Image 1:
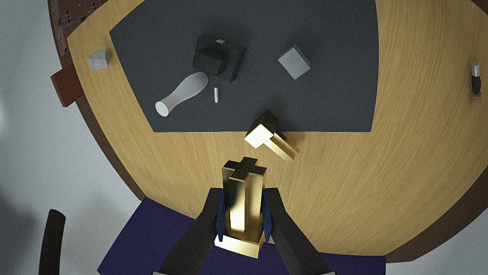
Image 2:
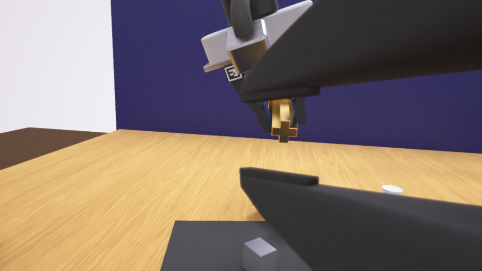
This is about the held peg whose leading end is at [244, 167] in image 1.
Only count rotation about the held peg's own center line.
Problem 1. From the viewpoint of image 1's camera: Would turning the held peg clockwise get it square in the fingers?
No
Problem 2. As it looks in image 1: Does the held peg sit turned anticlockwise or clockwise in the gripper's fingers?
Clockwise
